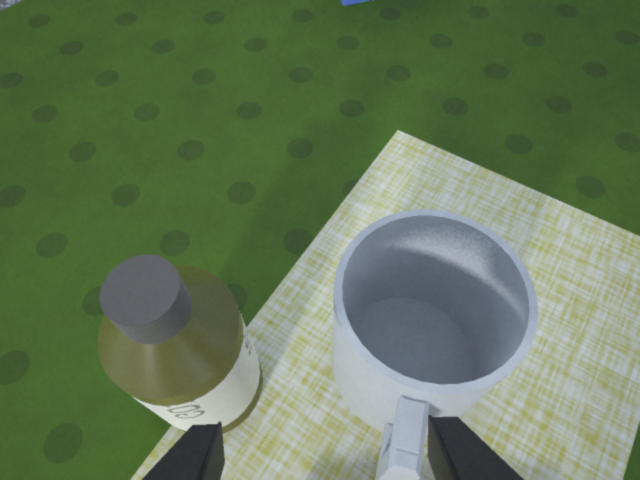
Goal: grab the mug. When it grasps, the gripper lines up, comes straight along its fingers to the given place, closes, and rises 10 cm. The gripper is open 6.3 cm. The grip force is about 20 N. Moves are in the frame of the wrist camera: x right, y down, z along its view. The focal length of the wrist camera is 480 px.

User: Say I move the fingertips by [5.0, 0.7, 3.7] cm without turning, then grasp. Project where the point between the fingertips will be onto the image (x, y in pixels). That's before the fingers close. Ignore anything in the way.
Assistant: [454, 417]

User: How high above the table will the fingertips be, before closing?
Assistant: 8.1 cm

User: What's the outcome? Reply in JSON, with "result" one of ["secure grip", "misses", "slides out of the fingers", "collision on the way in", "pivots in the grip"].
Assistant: {"result": "secure grip"}

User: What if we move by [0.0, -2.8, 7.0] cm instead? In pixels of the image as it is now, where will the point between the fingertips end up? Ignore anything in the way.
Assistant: [323, 313]

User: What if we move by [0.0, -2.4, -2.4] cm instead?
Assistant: [326, 385]

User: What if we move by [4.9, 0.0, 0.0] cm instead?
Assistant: [483, 437]

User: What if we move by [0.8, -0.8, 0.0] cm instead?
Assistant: [352, 411]

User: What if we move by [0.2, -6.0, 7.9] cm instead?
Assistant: [327, 241]
